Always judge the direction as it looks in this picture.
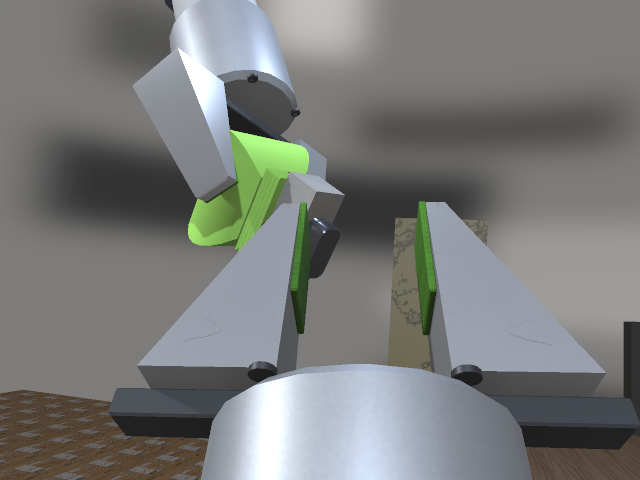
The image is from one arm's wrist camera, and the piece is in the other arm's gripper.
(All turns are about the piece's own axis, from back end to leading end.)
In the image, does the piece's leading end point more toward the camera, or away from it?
Toward
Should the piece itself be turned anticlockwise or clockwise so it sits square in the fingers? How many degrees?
17 degrees clockwise
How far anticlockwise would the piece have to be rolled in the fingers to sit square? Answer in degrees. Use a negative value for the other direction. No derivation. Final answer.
-17
